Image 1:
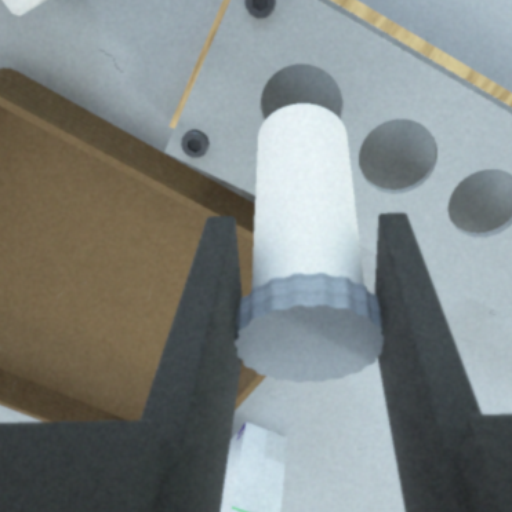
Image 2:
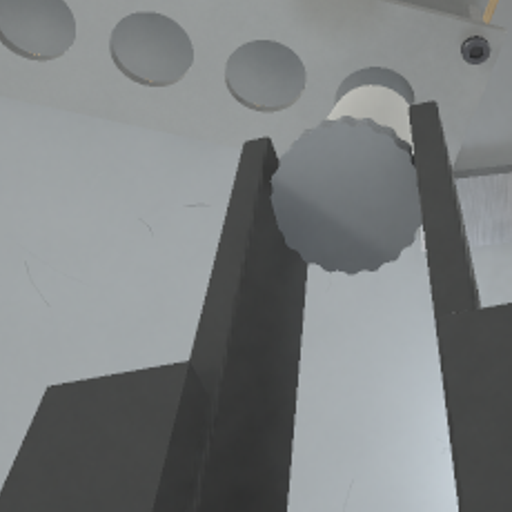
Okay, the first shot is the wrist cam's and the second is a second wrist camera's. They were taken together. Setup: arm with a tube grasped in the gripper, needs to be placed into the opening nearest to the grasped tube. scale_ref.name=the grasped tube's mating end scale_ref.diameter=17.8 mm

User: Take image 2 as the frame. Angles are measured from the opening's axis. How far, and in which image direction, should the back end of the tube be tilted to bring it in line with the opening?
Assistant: 5° to the right
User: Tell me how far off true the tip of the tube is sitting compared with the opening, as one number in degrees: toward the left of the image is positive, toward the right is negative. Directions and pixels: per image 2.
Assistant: -5°
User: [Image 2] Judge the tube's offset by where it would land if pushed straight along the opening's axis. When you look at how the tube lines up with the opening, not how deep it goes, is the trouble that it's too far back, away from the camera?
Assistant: No
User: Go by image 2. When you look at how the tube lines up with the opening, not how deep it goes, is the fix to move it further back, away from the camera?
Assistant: Yes
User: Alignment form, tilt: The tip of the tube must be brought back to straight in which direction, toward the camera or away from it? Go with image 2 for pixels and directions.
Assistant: The tip must be brought back 20° toward the camera.
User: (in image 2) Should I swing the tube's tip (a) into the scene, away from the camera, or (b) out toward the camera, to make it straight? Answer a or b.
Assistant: b
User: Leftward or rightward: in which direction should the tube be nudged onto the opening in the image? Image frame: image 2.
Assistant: Rightward
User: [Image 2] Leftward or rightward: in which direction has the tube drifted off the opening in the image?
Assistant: Leftward
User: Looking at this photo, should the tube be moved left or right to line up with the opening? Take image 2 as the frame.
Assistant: It should be moved right.
